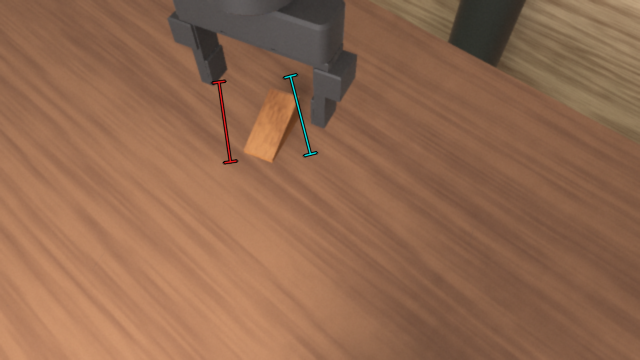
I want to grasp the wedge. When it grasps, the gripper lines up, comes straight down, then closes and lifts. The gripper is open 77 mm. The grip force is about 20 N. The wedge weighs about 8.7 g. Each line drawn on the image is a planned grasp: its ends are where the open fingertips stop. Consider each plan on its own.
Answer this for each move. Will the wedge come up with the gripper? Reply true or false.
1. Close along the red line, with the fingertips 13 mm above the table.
false
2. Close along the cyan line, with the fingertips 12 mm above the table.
false
